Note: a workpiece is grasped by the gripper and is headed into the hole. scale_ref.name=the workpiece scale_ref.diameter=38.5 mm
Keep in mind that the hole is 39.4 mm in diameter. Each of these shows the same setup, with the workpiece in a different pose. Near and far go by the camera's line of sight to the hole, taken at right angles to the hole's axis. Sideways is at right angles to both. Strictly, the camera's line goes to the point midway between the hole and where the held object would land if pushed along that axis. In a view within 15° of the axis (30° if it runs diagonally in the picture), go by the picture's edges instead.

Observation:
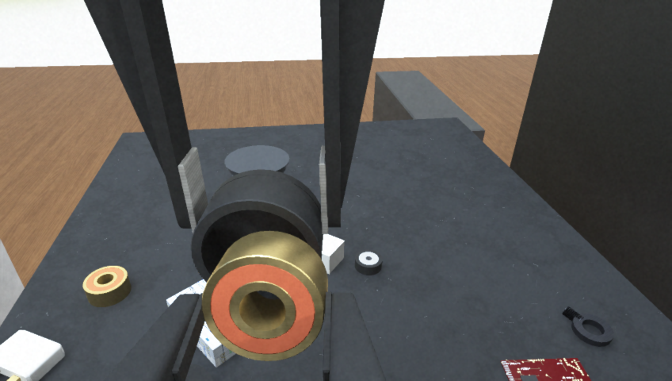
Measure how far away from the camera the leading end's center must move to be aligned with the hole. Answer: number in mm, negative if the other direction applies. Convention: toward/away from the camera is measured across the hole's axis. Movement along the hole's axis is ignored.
-2.4
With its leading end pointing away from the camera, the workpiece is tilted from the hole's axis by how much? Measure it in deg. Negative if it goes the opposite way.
8
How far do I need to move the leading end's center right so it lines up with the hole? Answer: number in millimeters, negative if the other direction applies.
-7.9
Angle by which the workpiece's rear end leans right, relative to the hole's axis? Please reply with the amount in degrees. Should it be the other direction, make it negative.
-4
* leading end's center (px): (273, 281)
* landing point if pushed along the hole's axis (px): (276, 266)

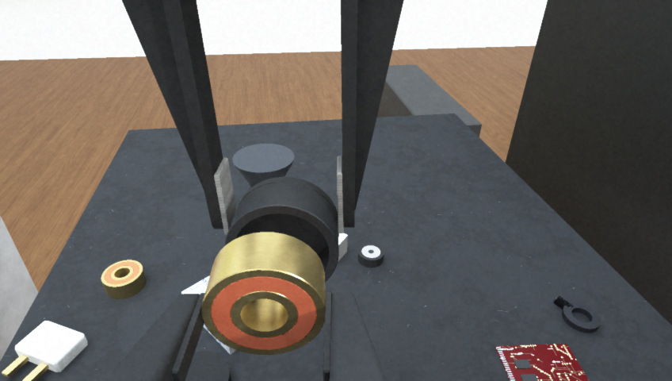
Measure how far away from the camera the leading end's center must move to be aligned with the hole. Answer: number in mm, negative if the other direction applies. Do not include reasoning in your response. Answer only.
10.8
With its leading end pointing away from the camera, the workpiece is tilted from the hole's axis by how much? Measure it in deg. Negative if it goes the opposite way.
-2
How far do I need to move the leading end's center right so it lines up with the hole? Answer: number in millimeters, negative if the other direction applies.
3.0
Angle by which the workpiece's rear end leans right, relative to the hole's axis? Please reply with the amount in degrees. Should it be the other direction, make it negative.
4
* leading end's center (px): (268, 276)
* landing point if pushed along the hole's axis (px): (278, 231)

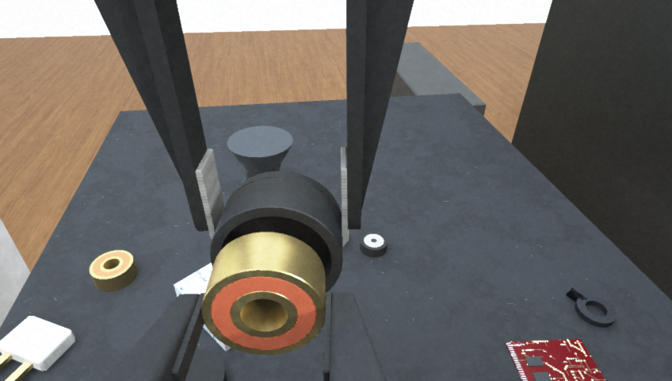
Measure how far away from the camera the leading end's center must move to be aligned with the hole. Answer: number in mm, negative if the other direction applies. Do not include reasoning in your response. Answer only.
-2.0
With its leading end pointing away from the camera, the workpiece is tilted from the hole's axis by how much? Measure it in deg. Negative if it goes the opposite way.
1
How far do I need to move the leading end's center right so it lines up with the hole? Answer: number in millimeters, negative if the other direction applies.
1.4
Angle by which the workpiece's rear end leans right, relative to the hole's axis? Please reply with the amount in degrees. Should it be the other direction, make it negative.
2
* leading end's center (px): (269, 276)
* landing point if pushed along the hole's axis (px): (271, 264)

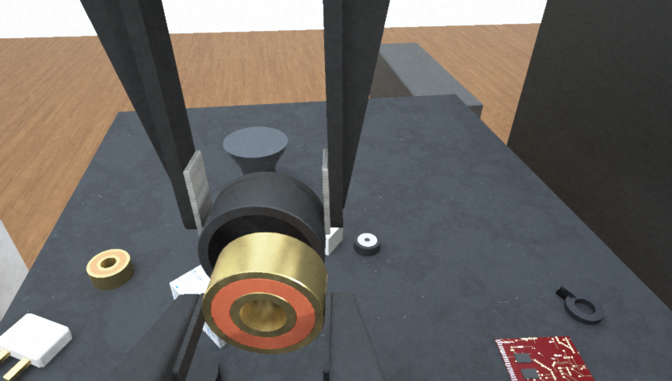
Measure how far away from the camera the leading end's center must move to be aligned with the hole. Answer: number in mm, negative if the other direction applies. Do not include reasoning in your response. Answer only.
3.4
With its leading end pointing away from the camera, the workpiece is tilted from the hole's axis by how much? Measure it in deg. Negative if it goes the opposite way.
-2
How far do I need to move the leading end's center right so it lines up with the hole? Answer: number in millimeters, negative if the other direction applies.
-4.9
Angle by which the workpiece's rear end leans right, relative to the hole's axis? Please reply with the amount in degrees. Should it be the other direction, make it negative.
-1
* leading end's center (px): (271, 275)
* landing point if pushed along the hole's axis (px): (276, 253)

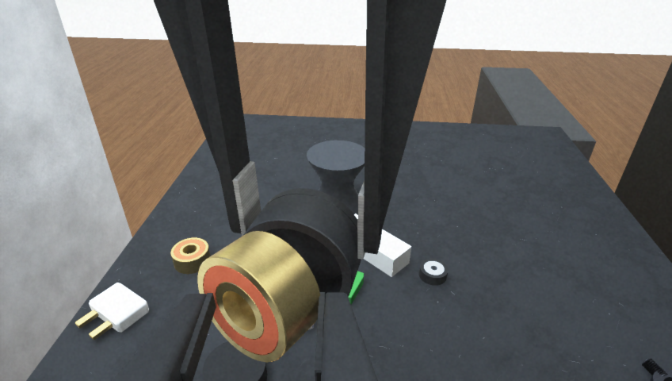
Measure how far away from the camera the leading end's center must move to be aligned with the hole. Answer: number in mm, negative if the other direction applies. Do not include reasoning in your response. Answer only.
8.5
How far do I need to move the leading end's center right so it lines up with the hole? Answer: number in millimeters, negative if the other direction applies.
3.6
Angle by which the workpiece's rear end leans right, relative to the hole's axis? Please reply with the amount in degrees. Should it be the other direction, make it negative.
-19
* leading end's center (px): (275, 281)
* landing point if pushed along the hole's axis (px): (292, 252)

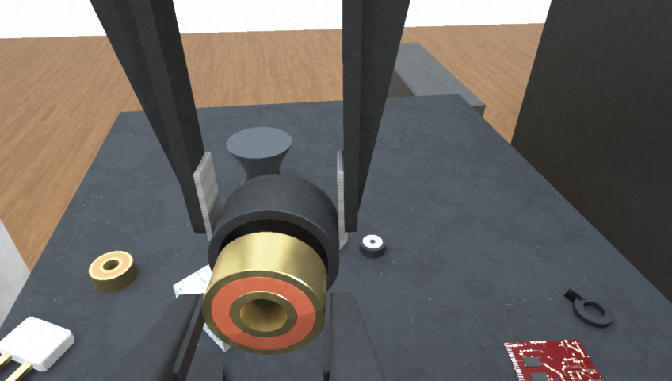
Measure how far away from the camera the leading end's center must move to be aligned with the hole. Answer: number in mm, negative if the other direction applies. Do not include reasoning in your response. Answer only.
0.0
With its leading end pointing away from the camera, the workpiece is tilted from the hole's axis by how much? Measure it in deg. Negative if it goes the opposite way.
0
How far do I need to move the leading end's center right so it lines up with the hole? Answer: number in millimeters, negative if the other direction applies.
0.0
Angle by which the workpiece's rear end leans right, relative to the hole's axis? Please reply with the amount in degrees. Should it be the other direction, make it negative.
0
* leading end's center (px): (271, 276)
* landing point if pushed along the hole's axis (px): (273, 263)

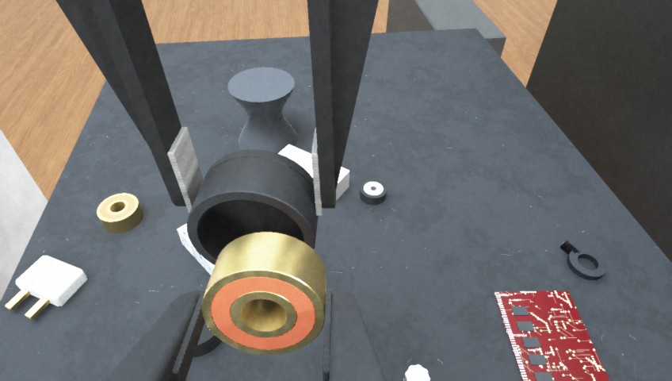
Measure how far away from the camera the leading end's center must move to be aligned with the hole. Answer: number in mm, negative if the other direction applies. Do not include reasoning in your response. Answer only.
-0.1
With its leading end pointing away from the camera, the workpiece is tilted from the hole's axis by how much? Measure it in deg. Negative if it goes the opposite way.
10
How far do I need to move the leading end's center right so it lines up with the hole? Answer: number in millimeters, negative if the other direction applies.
-9.8
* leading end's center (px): (271, 276)
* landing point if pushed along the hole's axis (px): (277, 244)
